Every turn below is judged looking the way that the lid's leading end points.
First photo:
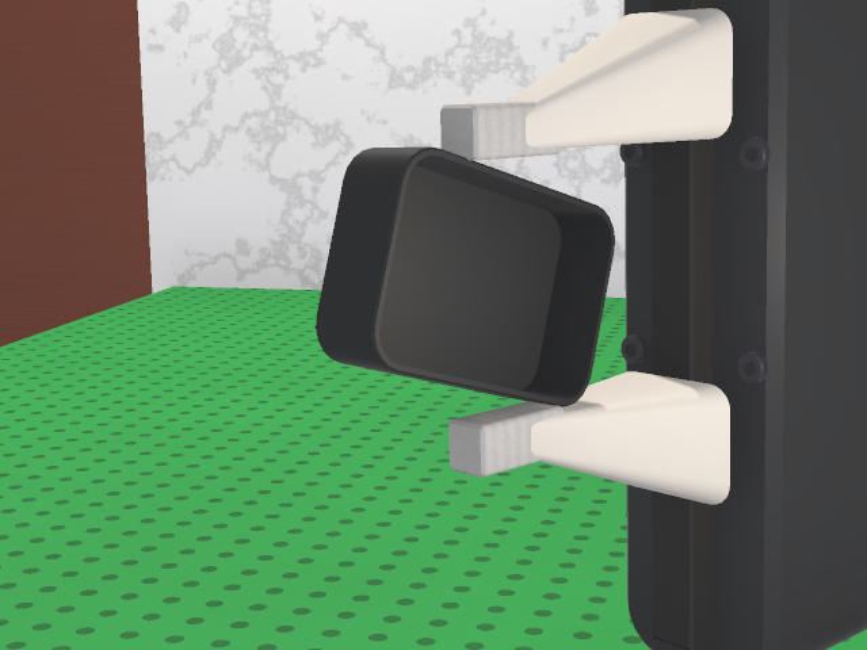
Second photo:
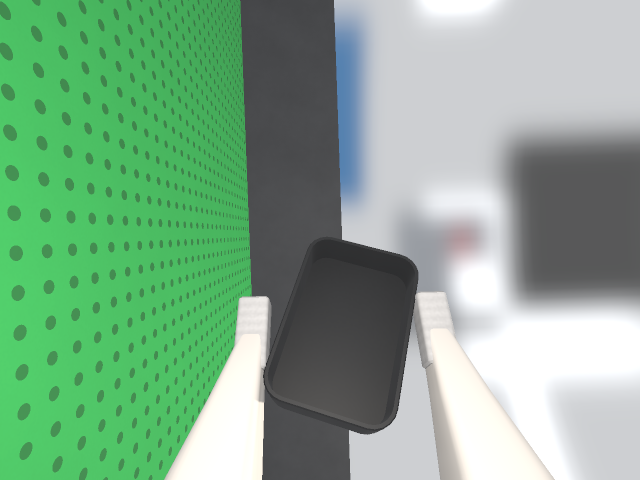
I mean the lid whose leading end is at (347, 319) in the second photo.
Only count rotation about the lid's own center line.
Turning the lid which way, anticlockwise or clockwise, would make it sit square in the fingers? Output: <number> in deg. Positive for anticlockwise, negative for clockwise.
-18

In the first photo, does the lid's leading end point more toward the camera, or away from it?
toward
